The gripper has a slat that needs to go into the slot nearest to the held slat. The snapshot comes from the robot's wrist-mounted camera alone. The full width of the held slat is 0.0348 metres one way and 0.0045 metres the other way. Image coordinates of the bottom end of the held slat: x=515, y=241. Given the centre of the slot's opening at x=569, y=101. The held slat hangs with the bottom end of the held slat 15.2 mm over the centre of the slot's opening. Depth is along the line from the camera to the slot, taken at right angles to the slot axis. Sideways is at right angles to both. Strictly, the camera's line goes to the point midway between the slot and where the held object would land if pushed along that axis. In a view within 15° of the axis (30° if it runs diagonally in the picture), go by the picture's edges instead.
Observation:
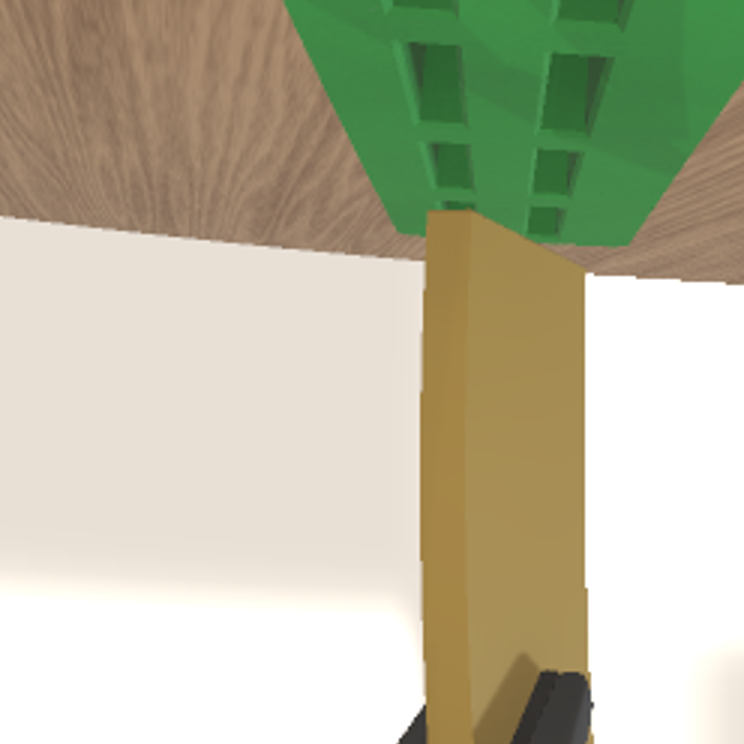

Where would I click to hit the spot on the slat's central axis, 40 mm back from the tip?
x=514, y=632

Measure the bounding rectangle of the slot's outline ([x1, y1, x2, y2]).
[540, 54, 607, 137]

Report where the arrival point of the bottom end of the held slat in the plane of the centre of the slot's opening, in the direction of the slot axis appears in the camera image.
x=522, y=98

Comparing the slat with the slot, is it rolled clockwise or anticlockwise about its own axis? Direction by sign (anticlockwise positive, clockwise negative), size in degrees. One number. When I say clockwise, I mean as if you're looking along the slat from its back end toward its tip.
21.4

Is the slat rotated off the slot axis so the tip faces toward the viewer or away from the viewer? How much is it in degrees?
away, 1.7 degrees
